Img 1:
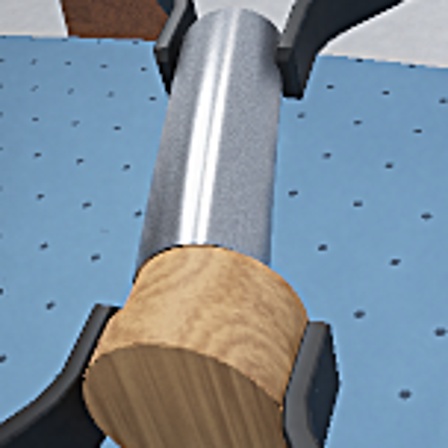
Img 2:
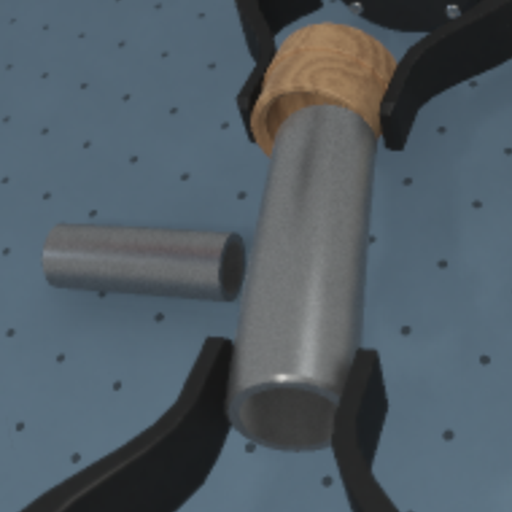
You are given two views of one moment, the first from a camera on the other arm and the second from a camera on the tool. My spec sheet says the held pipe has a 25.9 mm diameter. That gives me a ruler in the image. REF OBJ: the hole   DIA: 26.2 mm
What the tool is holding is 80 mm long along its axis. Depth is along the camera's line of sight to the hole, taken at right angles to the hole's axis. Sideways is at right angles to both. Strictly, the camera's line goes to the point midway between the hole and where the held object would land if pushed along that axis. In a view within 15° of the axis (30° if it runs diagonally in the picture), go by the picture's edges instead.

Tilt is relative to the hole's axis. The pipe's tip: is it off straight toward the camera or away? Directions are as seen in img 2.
Away, by 9°.
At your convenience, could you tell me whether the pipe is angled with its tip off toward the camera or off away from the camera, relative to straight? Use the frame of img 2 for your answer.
Away
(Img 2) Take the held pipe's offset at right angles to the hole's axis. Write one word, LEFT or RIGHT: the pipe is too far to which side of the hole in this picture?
RIGHT
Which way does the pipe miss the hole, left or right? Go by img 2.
right
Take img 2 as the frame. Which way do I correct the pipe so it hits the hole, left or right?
left
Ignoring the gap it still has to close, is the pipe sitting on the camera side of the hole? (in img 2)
Yes
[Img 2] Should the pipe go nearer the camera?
No
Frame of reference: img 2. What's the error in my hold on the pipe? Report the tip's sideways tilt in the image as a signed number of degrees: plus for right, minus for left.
-8°
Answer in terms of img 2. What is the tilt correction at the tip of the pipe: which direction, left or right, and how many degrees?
Right, 8°
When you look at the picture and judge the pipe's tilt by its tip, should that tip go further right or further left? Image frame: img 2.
The tip should go further right.
